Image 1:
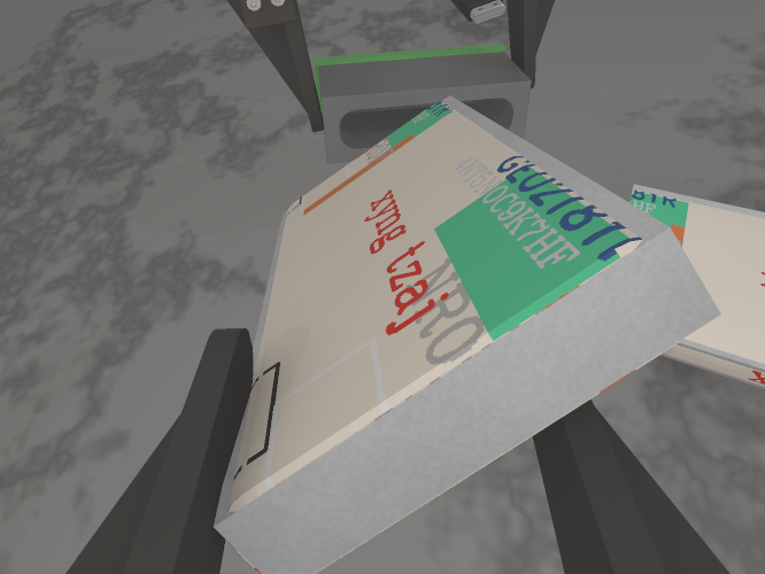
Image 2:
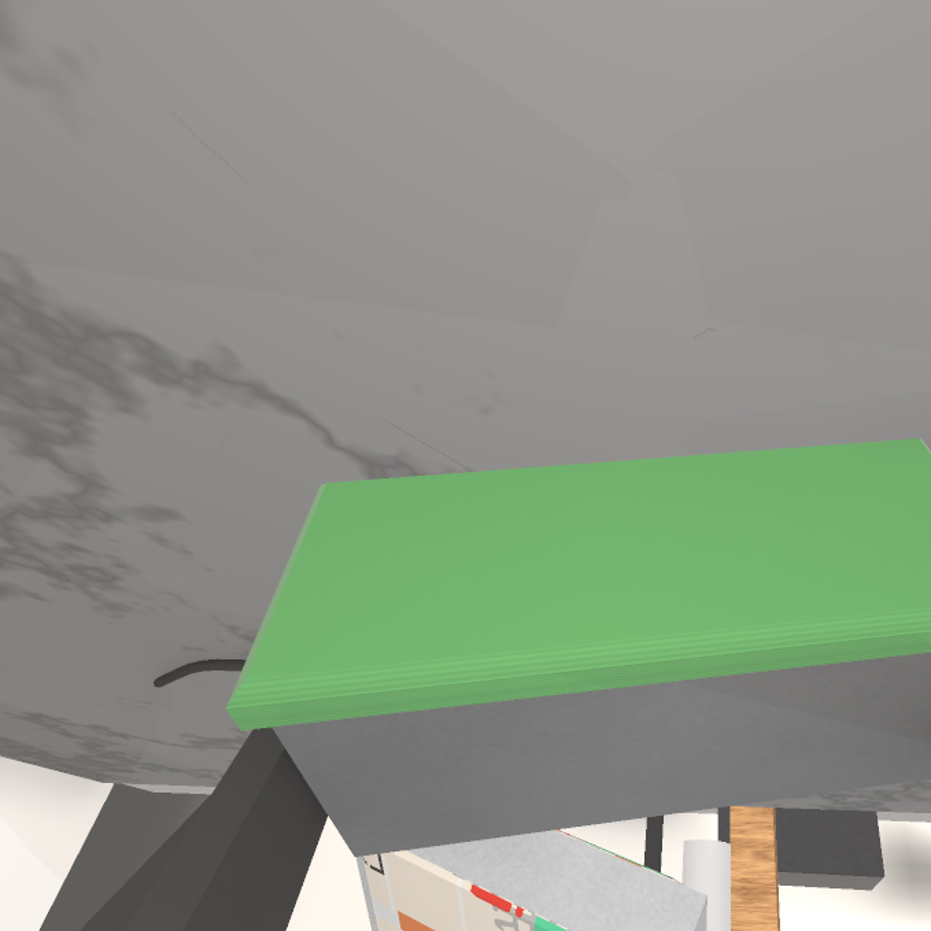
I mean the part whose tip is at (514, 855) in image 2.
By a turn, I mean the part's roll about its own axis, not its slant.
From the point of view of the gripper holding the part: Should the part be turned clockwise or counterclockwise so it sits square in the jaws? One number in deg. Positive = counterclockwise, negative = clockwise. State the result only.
-33
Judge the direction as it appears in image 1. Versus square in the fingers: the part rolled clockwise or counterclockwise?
counterclockwise
